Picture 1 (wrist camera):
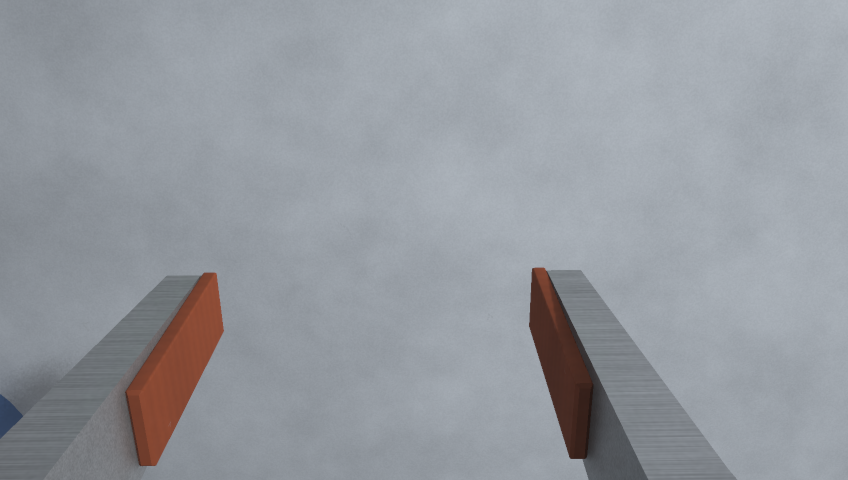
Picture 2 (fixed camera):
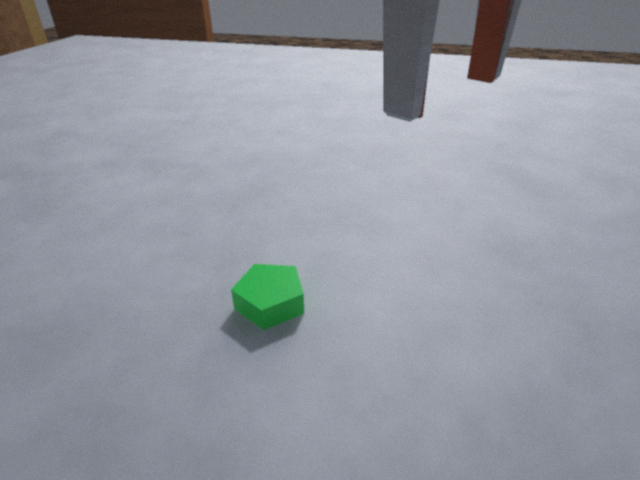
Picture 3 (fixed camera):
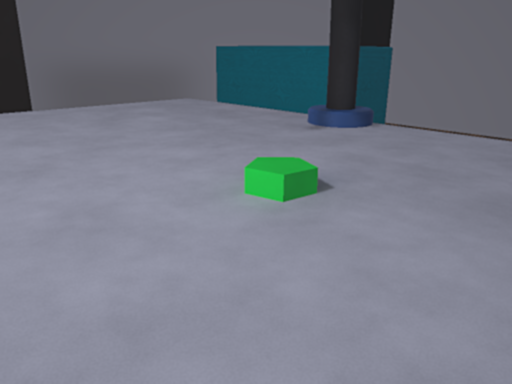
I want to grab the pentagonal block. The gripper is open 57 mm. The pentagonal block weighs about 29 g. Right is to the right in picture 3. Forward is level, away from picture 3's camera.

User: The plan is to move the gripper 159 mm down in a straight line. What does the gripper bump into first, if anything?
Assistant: Nothing
